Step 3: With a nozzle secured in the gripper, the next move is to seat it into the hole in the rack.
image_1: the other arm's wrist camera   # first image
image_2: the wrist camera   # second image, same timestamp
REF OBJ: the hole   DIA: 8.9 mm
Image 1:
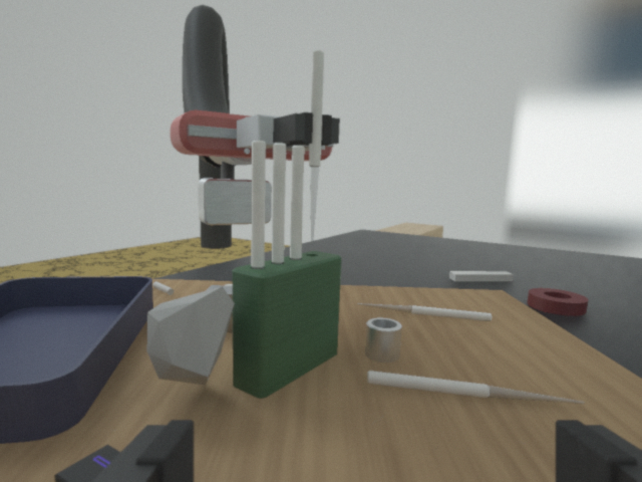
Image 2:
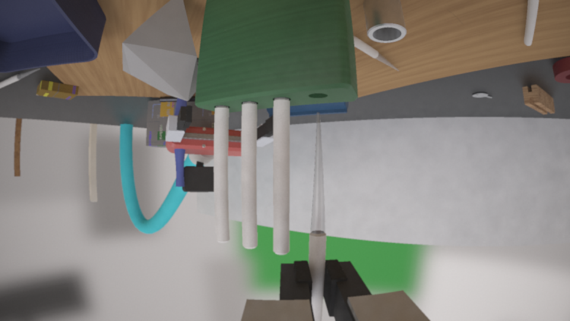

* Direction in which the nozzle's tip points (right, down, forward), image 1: [-0.04, 0.98, 0.17]
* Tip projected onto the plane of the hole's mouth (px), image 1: [311, 255]
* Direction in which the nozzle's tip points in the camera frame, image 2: [0.00, -1.00, 0.00]
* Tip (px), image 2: [318, 112]
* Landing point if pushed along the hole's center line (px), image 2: [318, 95]
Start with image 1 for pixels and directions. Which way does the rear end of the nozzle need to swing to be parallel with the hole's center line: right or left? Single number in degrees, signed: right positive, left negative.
0
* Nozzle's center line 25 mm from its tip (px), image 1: [313, 208]
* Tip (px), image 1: [312, 244]
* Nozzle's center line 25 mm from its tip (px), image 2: [318, 169]
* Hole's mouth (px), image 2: [318, 95]
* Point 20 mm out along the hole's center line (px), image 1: [312, 227]
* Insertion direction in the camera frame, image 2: [0.00, -1.00, 0.00]
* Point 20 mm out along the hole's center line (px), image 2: [318, 139]
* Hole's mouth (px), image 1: [311, 255]
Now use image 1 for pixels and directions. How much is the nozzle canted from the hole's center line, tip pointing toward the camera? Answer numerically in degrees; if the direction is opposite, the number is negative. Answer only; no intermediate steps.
0
